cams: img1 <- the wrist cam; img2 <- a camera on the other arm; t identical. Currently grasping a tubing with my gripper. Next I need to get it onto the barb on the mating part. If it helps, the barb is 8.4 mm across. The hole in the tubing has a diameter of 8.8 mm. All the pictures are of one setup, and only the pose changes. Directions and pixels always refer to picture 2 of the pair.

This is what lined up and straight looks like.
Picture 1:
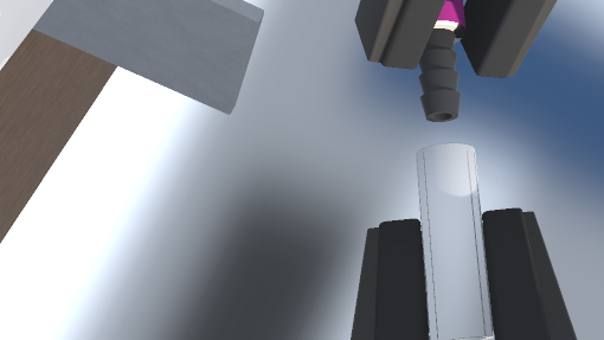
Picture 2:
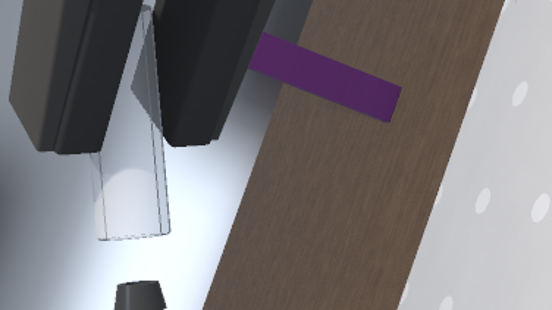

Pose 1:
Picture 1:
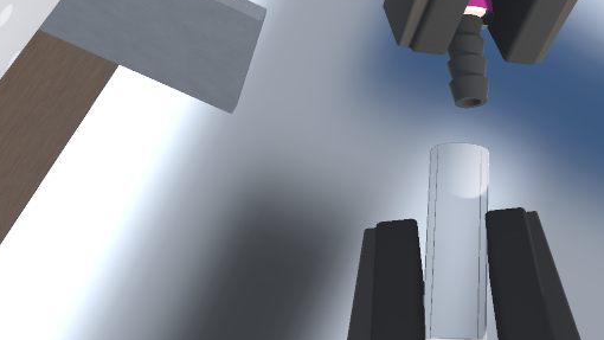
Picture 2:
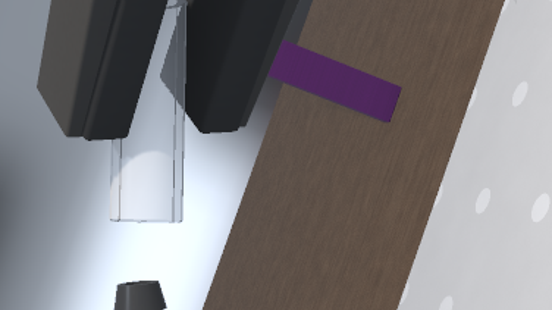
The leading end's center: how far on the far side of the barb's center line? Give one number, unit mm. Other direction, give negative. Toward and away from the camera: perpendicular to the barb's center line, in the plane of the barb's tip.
2.9
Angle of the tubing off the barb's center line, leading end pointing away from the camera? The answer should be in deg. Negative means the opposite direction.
-2.9
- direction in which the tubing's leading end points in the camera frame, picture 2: [-0.02, 1.00, -0.08]
